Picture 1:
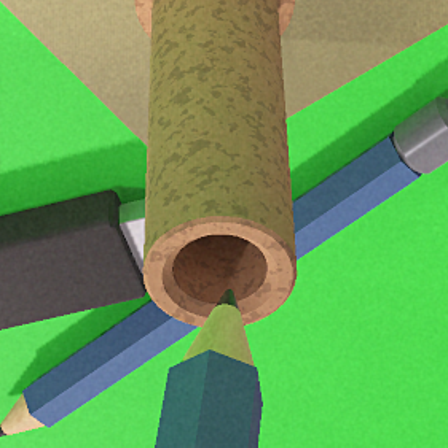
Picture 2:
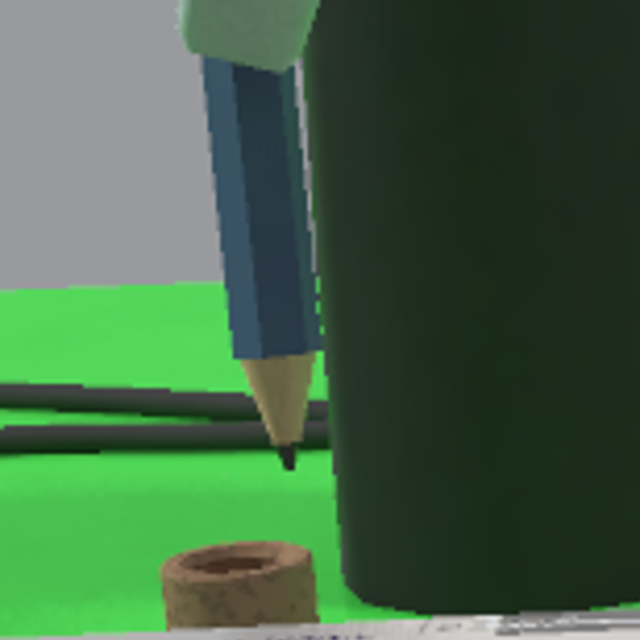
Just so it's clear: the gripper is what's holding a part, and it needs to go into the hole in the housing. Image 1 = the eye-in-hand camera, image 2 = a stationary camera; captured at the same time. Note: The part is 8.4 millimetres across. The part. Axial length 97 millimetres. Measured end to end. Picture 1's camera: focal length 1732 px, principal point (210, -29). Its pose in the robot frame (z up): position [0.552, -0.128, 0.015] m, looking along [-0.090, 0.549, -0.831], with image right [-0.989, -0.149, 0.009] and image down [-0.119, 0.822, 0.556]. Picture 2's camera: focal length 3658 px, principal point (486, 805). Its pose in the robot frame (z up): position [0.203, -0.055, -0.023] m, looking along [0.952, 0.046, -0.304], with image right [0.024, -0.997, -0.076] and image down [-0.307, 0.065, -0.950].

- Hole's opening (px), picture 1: (220, 276)
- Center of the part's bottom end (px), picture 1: (229, 292)
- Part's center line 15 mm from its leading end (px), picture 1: (210, 425)
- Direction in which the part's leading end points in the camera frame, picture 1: [0.11, -0.55, 0.82]
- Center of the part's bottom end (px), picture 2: (289, 471)
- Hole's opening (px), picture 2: (236, 558)
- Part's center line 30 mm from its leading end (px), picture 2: (256, 143)
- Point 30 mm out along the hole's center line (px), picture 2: (204, 238)
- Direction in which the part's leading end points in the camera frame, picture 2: [0.09, 0.98, 0.19]
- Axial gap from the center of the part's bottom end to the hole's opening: 7.9 mm
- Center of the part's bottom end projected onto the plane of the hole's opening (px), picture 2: (297, 553)
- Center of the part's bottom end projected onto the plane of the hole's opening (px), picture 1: (228, 230)
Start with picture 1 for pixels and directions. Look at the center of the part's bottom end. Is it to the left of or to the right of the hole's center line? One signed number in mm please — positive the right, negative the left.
0.8
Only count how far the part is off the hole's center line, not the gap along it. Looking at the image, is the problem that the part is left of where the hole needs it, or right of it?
It's right of it.
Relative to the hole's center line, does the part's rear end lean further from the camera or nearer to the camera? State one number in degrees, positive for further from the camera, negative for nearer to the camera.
0
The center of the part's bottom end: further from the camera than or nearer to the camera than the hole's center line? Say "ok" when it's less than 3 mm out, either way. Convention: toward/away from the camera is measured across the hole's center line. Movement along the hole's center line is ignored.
Nearer
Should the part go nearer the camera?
No
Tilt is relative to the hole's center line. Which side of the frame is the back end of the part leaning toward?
Left
